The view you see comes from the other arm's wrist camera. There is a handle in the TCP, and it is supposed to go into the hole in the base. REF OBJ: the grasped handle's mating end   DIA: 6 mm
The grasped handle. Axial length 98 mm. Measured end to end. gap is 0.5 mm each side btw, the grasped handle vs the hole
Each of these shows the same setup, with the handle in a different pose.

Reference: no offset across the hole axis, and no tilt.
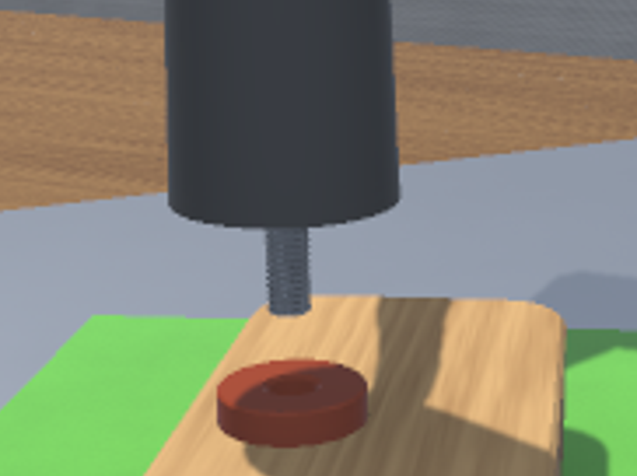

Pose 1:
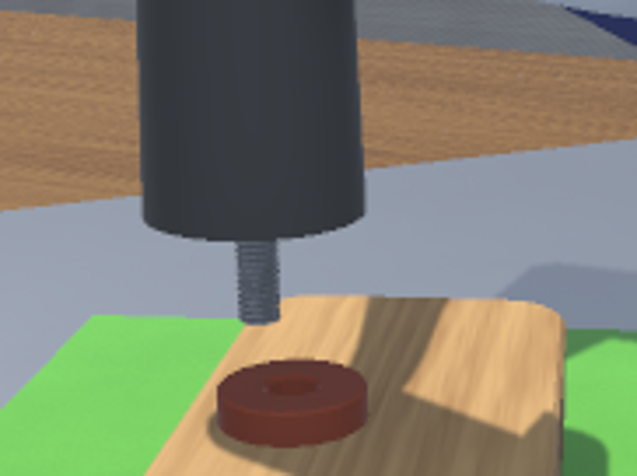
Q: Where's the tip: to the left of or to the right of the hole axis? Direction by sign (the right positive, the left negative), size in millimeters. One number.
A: -4.1
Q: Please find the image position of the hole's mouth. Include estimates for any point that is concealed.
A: (292,384)
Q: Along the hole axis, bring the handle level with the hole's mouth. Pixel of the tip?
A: (262,367)
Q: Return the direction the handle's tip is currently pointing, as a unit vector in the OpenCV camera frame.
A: [-0.01, 0.95, 0.30]

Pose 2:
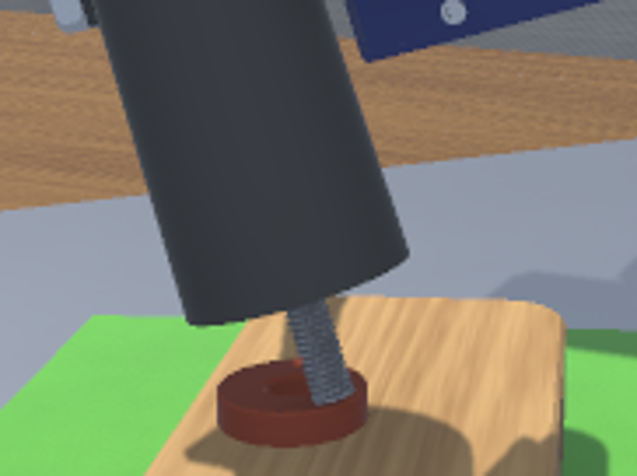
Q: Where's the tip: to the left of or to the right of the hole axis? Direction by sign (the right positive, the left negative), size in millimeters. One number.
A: 5.6
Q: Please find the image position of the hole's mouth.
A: (292,384)
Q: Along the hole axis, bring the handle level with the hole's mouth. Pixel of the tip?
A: (334,402)
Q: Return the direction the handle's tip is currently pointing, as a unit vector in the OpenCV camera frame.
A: [0.27, 0.94, 0.20]

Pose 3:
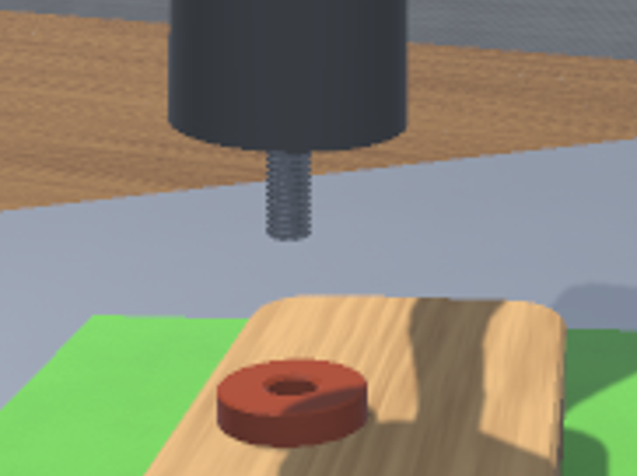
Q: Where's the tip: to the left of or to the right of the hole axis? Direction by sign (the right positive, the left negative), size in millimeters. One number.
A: 0.2
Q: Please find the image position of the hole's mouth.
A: (292,384)
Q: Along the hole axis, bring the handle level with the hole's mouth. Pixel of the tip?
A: (294,392)
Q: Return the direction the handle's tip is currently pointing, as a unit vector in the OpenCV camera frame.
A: [-0.06, 0.93, 0.36]

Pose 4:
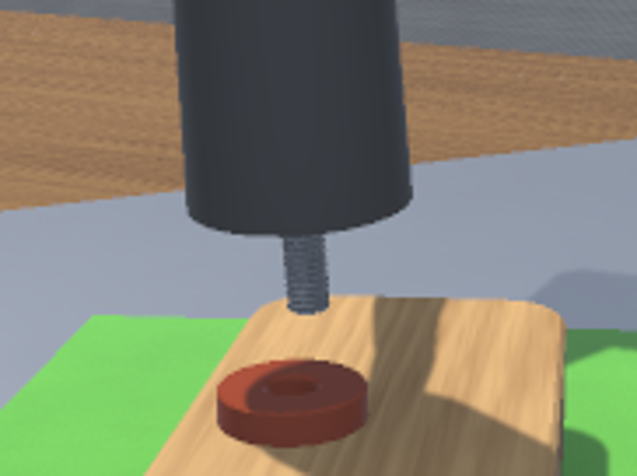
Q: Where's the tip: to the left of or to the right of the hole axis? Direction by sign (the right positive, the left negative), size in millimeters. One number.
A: 2.6
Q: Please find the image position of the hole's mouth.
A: (292,384)
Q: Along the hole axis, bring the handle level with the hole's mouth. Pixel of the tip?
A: (310,371)
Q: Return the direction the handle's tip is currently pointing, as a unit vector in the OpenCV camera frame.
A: [0.02, 0.93, 0.36]

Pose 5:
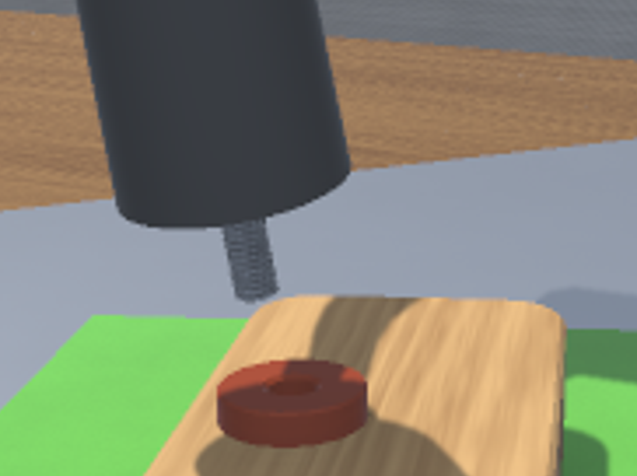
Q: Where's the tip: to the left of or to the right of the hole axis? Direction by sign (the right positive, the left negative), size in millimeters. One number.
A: -4.2
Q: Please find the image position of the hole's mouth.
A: (292,384)
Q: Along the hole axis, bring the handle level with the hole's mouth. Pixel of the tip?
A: (261,391)
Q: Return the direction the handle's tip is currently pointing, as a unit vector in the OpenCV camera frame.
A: [0.12, 0.91, 0.40]
